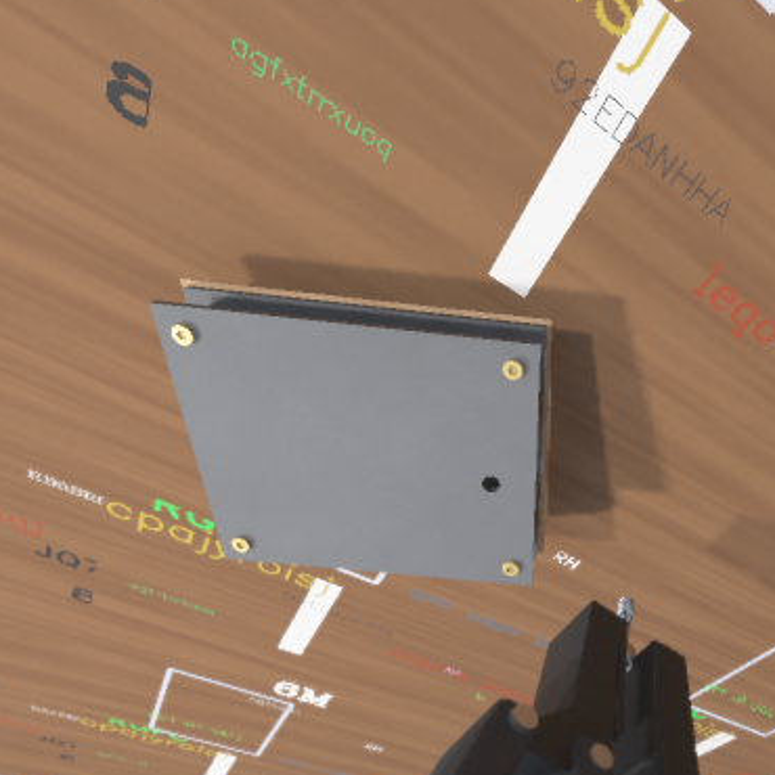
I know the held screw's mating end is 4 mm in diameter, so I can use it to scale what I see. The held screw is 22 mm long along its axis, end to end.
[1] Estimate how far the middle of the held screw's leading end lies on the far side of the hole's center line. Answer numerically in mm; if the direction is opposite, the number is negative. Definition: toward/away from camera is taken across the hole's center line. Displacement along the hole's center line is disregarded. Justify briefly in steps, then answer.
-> Tip at [626, 602], hole at [491, 484]
Gap along the axis ≈ 11.0 mm
Pushed straight in, it lands at [626, 577]
Its miss has a component of 72.5 px away from the camera
Scale that way ≈ 3.4 px/mm
Offset = 72.5 / 3.4 = 21.3 mm
=> 21.3
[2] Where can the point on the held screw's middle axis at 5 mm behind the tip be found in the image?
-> [624, 615]
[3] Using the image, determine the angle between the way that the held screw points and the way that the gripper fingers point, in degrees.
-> 4°
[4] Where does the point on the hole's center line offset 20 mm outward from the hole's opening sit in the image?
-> [476, 527]
